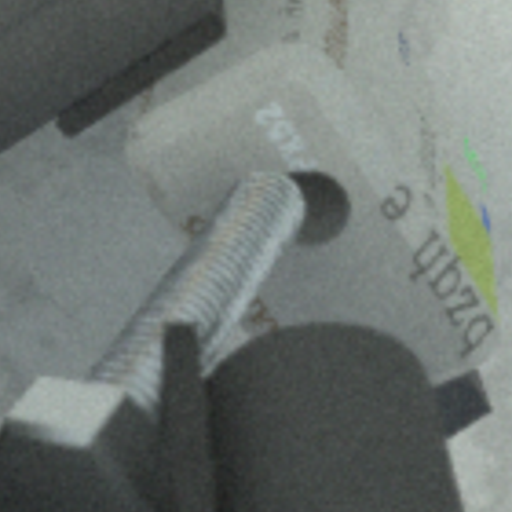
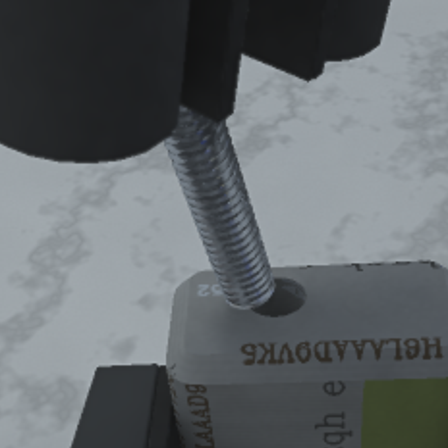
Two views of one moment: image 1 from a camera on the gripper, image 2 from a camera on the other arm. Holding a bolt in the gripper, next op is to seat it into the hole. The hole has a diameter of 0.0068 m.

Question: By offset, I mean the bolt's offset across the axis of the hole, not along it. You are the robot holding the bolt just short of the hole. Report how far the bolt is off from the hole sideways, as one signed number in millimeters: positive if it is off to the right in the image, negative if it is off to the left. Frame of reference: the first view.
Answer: -2.9 mm
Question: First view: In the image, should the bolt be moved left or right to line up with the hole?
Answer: Right
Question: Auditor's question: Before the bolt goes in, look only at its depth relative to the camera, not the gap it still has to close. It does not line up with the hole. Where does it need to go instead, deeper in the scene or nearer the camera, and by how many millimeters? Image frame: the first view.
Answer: Deeper in the scene, 1.3 mm
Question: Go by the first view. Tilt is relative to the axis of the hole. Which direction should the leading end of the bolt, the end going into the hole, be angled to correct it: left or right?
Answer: left
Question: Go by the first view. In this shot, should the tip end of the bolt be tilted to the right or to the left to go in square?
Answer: It should be tilted to the left.
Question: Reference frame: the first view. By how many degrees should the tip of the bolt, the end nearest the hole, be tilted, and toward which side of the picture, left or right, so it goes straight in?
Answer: 13° to the left
